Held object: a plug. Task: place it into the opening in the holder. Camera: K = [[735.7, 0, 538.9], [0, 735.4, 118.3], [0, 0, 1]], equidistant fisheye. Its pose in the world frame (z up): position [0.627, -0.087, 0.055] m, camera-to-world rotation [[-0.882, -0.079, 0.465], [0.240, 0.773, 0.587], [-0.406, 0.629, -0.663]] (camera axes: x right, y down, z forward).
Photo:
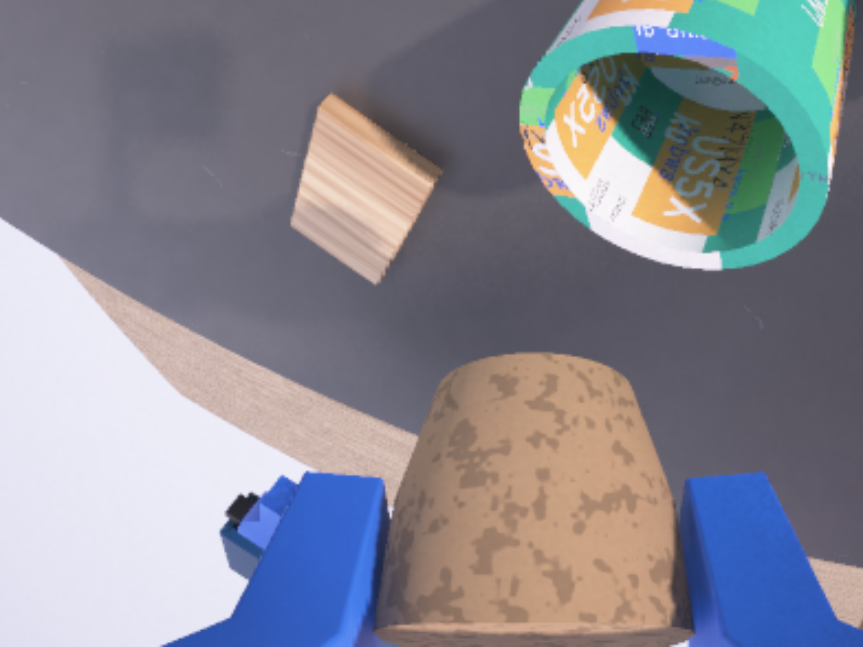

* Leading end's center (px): (534, 400)
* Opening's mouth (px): (667, 163)
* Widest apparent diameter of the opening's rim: 266 px
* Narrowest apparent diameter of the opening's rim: 185 px
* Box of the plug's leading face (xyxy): [436, 353, 632, 437]
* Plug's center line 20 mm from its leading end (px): (534, 544)
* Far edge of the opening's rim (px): (633, 236)
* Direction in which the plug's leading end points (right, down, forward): [0.00, -0.67, 0.74]
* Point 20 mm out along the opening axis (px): (614, 282)
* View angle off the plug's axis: 64°
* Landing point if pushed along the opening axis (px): (609, 246)
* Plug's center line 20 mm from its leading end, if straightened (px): (467, 531)
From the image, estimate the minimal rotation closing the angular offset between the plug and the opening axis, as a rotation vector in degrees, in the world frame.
[5, 23, 0]
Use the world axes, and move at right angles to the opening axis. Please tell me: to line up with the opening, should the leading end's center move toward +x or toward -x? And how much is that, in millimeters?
11.7 mm -x
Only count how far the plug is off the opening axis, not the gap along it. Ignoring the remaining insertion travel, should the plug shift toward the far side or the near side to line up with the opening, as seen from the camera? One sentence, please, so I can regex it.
It should shift toward the near side.
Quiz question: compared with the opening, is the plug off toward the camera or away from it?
Away from it
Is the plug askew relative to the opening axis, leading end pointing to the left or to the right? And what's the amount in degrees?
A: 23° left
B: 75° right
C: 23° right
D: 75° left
A
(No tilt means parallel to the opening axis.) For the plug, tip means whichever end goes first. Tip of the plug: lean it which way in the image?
Right
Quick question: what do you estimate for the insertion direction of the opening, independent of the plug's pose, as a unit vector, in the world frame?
[0.00, 0.00, -1.00]
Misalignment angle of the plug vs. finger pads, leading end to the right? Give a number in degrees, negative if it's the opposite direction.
0
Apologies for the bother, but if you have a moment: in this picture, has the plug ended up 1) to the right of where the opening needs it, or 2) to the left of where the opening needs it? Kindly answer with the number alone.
2
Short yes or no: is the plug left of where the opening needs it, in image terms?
Yes
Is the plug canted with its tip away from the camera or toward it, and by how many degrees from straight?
Tip away from the camera, 6°
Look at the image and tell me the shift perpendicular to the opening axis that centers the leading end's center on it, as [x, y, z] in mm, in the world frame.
[-11.7, -19.0, 0.0]
